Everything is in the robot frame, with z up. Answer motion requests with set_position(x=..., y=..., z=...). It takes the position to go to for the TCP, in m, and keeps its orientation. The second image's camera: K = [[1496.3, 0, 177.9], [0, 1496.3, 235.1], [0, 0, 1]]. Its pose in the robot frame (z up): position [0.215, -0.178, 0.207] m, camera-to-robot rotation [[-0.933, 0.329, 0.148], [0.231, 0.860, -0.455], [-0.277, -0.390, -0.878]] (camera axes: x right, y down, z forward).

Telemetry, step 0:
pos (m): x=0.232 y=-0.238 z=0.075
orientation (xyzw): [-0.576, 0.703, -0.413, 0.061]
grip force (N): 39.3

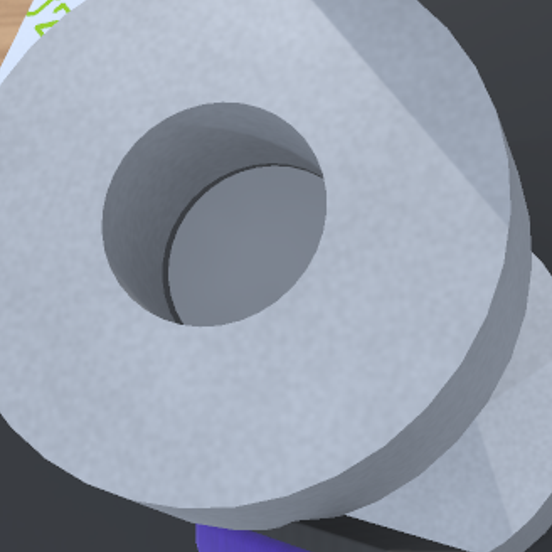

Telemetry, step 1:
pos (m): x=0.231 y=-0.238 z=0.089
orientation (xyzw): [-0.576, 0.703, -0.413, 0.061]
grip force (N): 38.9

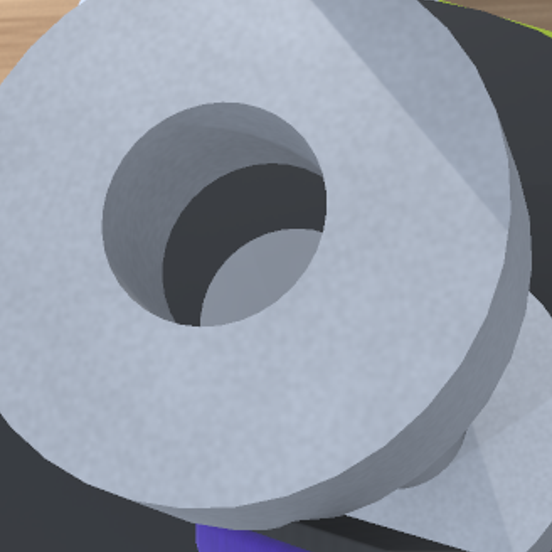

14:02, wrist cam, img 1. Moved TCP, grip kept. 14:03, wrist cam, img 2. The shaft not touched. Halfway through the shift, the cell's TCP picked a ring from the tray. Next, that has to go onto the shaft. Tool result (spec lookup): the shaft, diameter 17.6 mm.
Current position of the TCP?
x=0.231 y=-0.238 z=0.089
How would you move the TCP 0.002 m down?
set_position(x=0.231, y=-0.238, z=0.087)
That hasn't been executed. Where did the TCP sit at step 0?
x=0.232 y=-0.238 z=0.075
